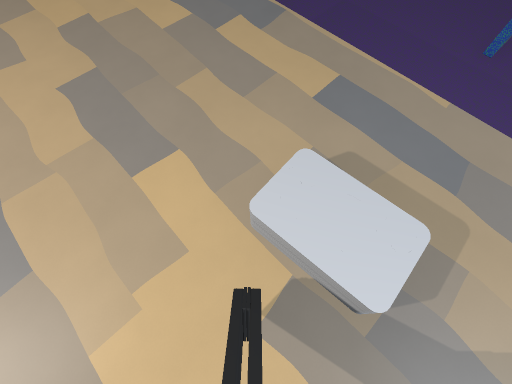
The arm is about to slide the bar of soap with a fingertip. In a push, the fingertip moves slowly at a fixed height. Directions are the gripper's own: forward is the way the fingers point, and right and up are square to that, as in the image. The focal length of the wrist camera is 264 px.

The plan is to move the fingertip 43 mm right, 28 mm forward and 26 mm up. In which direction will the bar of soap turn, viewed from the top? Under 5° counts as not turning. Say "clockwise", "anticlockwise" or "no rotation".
no rotation
